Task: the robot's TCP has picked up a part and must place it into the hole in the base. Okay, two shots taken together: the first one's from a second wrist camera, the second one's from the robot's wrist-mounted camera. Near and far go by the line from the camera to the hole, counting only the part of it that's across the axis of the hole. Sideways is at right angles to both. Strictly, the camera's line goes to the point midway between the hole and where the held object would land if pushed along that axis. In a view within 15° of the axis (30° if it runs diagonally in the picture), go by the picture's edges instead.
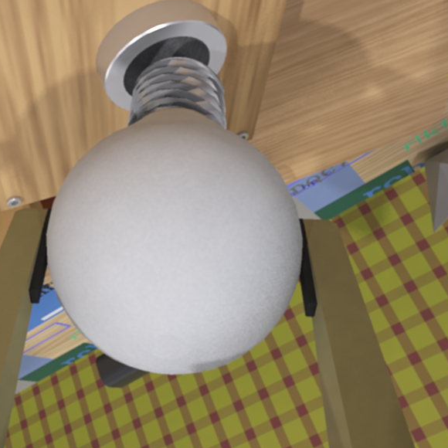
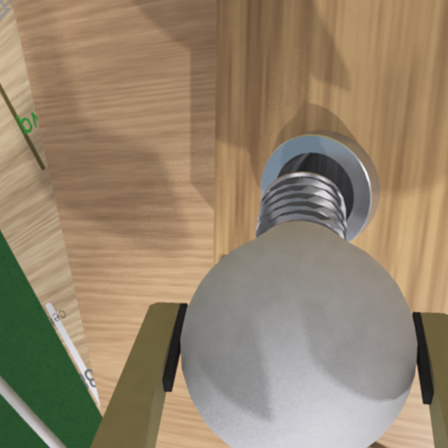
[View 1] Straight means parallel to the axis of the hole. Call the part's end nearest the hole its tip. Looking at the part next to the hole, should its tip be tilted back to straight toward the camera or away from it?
Its tip should be tilted back toward the camera.
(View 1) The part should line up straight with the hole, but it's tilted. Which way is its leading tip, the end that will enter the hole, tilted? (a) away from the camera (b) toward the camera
a
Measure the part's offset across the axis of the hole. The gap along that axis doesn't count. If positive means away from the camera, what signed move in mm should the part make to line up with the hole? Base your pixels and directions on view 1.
+1.2 mm
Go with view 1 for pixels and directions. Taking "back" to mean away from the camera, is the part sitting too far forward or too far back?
too far forward
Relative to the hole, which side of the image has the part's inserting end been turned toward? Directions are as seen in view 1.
Right
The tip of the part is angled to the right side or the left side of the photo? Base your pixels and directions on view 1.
It is angled to the right side.
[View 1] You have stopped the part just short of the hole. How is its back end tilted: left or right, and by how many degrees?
Left, 14.5°
